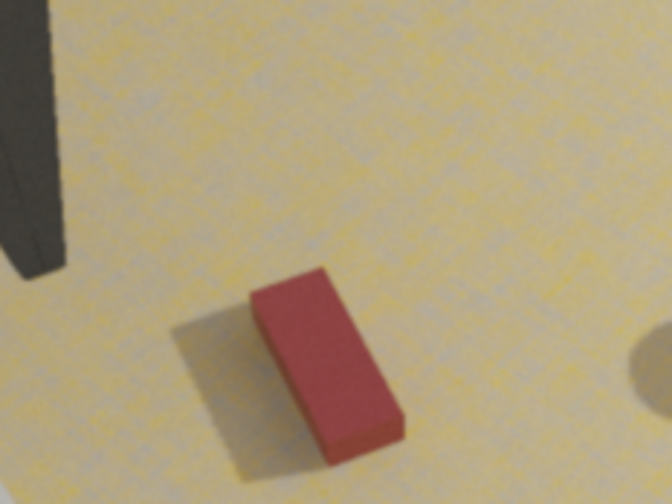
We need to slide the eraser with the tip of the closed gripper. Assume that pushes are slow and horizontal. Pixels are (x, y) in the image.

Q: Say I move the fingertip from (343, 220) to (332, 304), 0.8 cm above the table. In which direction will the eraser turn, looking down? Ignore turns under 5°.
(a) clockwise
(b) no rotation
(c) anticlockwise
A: c
